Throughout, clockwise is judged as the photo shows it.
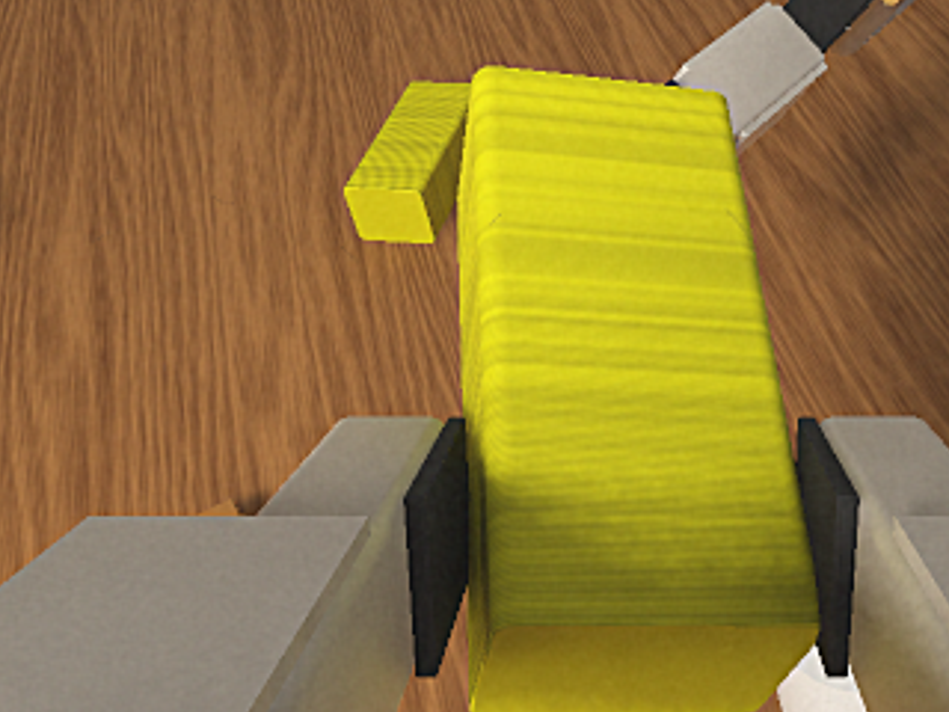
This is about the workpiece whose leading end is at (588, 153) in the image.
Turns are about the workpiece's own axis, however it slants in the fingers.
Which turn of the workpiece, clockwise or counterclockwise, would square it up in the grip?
Counterclockwise
